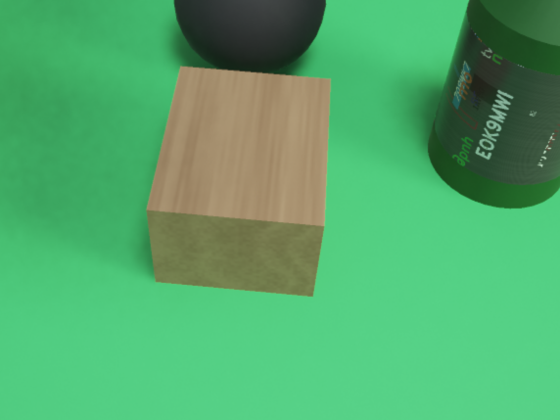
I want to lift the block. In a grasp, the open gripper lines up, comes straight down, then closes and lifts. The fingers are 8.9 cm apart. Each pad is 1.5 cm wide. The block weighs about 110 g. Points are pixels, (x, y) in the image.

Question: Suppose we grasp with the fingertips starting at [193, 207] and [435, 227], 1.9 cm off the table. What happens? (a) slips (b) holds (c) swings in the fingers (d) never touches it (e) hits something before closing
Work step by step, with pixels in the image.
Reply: Way in: a finger hits the block at [184, 181].
Answer: e
